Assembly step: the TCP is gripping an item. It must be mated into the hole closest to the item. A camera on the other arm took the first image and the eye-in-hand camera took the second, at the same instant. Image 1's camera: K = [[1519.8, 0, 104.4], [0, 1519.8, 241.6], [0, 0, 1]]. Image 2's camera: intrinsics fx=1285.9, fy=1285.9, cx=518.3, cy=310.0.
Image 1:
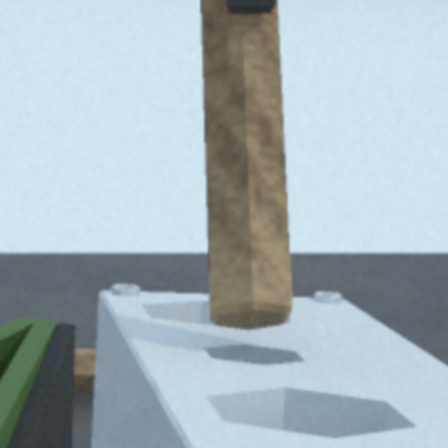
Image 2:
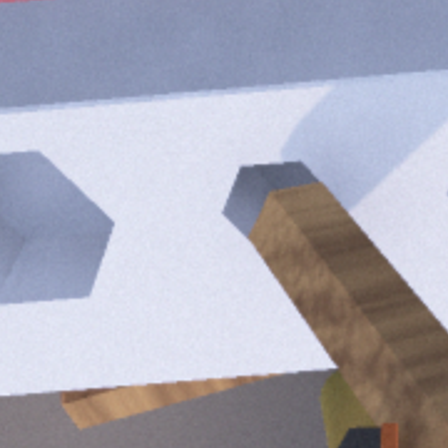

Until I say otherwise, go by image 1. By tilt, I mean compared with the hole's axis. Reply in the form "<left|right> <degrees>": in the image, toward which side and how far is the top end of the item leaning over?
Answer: left 6
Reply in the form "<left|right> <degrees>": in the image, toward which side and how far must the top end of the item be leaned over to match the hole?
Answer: right 6
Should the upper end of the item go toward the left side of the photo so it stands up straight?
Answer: No
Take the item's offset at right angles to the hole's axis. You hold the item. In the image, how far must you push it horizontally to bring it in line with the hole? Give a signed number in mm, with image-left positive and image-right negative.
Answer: -0.9 mm
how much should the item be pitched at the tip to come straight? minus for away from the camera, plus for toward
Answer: -25°
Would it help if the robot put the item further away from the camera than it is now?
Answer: No
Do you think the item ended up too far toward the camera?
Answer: No
